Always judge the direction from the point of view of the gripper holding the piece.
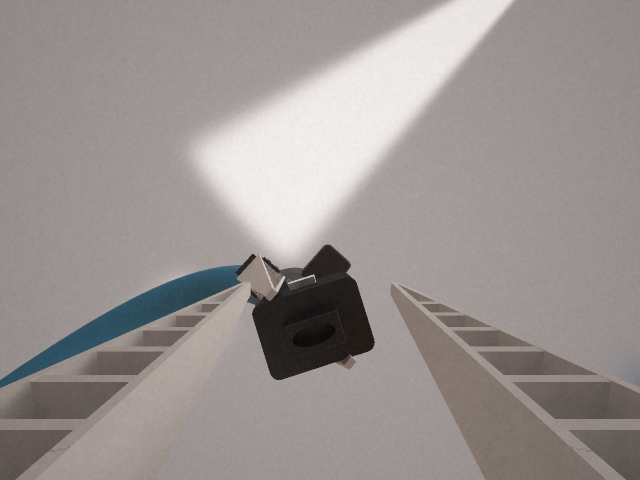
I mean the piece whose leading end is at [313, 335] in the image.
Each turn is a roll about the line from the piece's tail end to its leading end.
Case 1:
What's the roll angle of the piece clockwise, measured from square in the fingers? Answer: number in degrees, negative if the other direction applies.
-31
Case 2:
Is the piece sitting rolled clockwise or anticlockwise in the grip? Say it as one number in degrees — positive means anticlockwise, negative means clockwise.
31
